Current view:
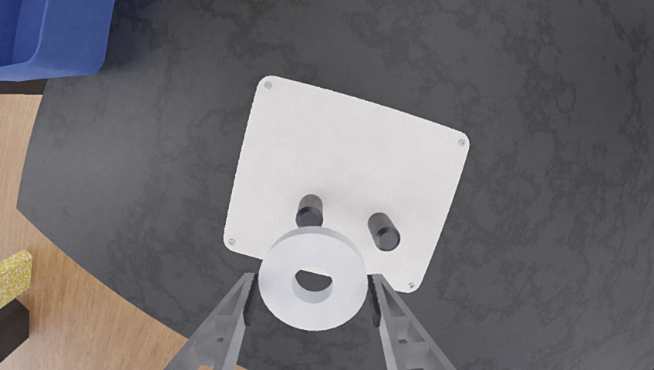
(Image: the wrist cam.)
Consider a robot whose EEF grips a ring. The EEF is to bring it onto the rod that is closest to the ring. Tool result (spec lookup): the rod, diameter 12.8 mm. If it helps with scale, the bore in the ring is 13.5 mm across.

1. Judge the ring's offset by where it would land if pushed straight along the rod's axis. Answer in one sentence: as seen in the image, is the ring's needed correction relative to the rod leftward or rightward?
Its needed correction is leftward.
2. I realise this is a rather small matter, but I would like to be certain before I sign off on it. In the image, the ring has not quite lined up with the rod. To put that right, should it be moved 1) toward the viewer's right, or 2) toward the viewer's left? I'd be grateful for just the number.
2
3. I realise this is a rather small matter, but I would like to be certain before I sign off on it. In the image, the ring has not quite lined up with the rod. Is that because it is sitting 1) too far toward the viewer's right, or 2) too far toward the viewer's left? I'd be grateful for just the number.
1
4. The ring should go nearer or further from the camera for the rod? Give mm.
Nearer, 7 mm.
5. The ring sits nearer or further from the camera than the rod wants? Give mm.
Further, 7 mm.
